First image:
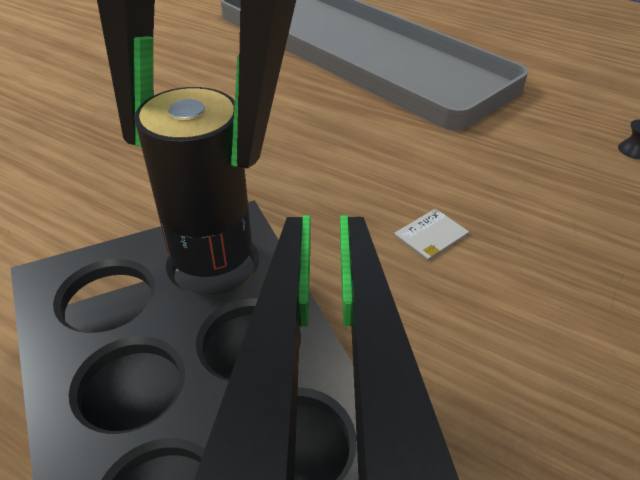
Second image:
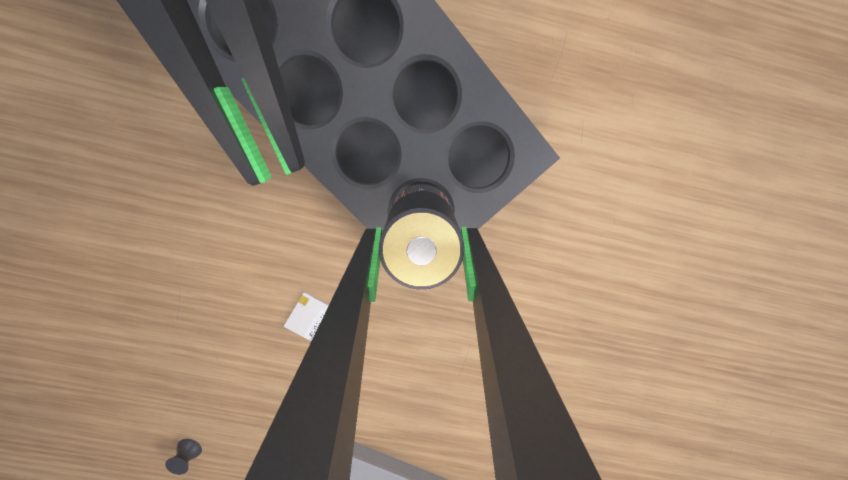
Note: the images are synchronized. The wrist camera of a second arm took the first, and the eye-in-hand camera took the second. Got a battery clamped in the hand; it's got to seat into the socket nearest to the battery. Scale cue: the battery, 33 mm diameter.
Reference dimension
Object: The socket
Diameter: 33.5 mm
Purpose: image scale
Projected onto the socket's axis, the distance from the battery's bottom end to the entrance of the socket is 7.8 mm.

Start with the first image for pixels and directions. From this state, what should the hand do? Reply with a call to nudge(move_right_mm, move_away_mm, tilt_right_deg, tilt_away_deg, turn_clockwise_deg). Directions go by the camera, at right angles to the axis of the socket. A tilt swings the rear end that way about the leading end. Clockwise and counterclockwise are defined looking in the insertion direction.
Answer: nudge(0.1, 0.0, 0, 0, 0)

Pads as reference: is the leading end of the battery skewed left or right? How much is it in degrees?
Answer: 0 degrees
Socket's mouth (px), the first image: [213, 260]
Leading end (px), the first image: [210, 247]
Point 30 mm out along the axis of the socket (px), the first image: [203, 203]
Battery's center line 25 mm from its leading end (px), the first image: [202, 198]
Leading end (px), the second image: [421, 214]
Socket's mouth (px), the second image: [421, 211]
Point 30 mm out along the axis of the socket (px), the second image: [421, 225]
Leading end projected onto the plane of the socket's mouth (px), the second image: [421, 211]
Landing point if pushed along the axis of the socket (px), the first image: [212, 260]
